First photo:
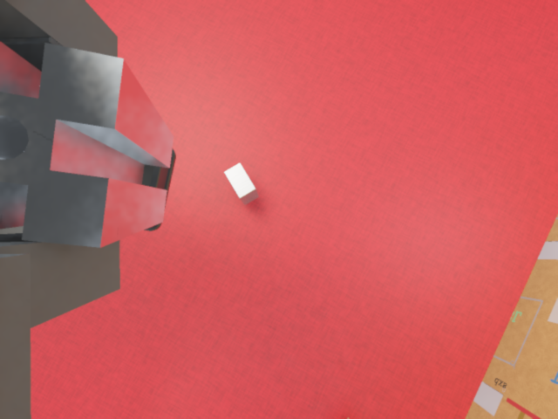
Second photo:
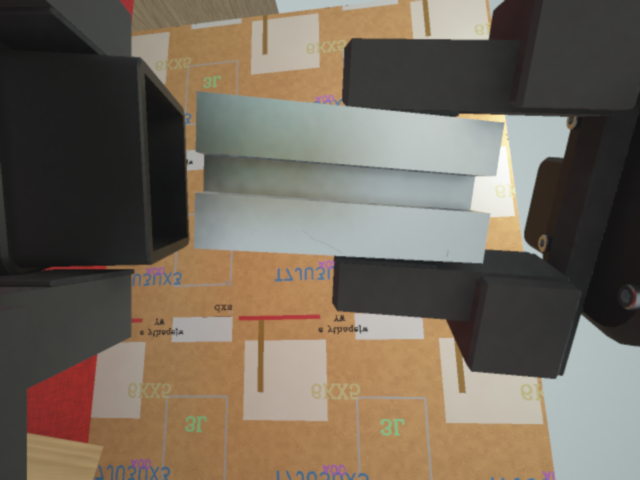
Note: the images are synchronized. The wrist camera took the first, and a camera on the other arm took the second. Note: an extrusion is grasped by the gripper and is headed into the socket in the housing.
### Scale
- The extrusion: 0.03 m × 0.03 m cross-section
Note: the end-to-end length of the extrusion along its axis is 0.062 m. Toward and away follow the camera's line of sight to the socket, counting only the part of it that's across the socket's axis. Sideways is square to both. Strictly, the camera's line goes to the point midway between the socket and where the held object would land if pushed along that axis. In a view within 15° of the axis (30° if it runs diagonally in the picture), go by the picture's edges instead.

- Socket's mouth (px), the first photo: (106, 172)
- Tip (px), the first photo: (122, 172)
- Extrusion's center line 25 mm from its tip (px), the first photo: (95, 164)
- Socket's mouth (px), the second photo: (170, 172)
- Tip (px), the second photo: (209, 173)
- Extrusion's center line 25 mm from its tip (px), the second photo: (315, 181)
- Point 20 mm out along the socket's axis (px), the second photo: (265, 173)
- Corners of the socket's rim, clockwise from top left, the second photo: (144, 72), (183, 116), (187, 237), (152, 251)
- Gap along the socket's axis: 7.0 mm
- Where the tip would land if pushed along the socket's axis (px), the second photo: (178, 172)
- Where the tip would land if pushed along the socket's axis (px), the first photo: (127, 175)
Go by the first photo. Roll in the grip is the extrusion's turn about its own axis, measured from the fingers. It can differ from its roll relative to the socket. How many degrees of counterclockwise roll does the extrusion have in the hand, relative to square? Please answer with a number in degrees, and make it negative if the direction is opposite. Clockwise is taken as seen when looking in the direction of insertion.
-8.0
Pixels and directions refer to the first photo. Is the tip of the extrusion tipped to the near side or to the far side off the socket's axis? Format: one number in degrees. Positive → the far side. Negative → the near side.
-0.4
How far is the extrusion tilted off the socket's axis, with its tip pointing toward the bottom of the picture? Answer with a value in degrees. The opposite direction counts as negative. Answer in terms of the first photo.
-4.2
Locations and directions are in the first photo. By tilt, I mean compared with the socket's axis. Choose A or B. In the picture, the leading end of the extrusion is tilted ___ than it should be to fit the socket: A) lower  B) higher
B
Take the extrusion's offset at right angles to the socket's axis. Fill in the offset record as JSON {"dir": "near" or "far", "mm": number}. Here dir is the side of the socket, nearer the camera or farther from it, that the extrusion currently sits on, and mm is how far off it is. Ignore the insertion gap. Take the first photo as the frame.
{"dir": "near", "mm": 6.3}
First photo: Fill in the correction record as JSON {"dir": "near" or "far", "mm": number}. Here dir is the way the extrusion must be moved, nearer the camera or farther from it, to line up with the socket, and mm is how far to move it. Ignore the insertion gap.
{"dir": "far", "mm": 6.3}
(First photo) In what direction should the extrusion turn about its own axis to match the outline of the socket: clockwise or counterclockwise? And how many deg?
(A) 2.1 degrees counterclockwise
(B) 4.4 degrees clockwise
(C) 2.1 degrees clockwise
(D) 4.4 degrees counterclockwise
B
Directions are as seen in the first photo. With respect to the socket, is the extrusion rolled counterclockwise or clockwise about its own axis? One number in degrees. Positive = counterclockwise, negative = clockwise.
+4.4
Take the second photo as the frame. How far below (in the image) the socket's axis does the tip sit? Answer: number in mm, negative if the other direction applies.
+0.1
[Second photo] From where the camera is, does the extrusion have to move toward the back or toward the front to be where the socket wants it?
front
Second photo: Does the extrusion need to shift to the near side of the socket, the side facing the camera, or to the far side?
near
